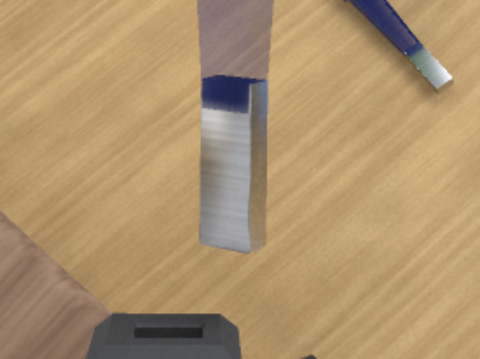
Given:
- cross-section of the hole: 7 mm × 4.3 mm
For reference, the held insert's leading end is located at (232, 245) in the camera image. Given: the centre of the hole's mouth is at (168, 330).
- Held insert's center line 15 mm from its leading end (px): (234, 100)
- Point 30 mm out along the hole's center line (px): (169, 34)
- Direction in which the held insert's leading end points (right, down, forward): [-0.01, 1.00, -0.03]
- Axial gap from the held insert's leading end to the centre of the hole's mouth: 8.1 mm
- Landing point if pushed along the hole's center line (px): (232, 325)
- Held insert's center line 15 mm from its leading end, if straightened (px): (232, 99)
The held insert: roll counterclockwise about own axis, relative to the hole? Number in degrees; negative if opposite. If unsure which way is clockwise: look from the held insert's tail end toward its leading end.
-34
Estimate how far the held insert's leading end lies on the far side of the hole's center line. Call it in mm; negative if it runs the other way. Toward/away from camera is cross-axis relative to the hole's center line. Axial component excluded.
+1.7
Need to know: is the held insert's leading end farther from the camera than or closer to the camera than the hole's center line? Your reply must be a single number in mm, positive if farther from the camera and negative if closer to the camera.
+1.7
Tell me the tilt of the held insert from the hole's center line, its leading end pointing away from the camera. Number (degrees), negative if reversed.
+3
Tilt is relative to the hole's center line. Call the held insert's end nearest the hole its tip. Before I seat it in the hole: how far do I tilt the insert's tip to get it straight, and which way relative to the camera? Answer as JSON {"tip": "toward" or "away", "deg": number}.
{"tip": "toward", "deg": 3}
